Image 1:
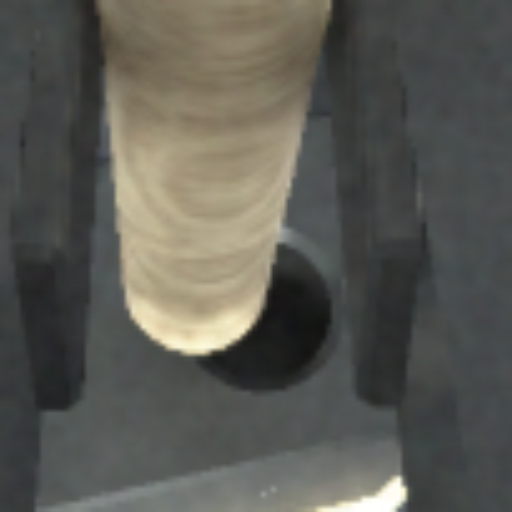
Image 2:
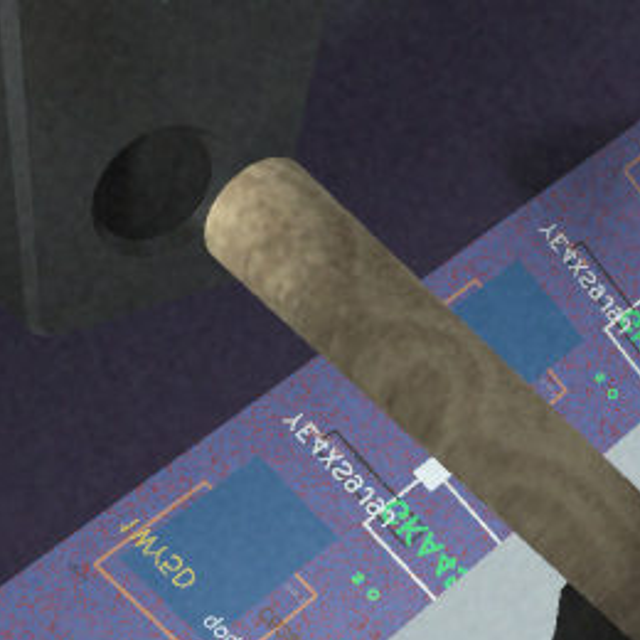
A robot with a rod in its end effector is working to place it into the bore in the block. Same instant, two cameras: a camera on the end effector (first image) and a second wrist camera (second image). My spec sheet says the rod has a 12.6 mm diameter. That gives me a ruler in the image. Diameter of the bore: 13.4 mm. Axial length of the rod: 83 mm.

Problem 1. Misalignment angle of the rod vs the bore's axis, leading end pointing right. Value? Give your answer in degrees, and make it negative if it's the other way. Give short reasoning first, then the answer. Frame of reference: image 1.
Leading end at (195, 279)
50 mm back along its center line: (210, 46)
If it were straight, that would be at (193, 63)
The difference has a component of 17.6 px right
At about 17.19 px/mm, that's 17.6 / 17.19 = 1.0 mm
Its tail end leans asin(1.0 / 50) = 1° that way, so its leading end points left
Final answer: -1

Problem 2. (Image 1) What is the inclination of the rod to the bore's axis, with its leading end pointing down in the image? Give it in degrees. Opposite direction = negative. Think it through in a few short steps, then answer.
Leading end at (195, 279)
50 mm back along its center line: (210, 46)
If it were straight, that would be at (193, 63)
The difference has a component of 17.3 px up in the image
At about 16.05 px/mm, that's 17.3 / 16.05 = 1.1 mm
Its tail end leans asin(1.1 / 50) = 1° that way, so its leading end points down in the image
Final answer: 1

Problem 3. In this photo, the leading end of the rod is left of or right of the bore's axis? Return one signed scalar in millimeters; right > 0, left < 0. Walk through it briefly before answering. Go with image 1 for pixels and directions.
Leading end at (195, 279), bore at (261, 305)
Gap along the axis ≈ 9.7 mm
Pushed straight in, it lands at (195, 305)
Its miss has a component of 65.6 px left
Scale that way ≈ 10.6 px/mm
Offset = 65.6 / 10.6 = 6.2 mm
Final answer: -6.2
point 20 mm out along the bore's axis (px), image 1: (270, 248)
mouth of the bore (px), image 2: (165, 195)
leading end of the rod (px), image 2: (258, 212)
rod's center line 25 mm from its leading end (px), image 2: (446, 388)
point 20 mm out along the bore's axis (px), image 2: (314, 331)
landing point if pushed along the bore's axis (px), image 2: (181, 141)
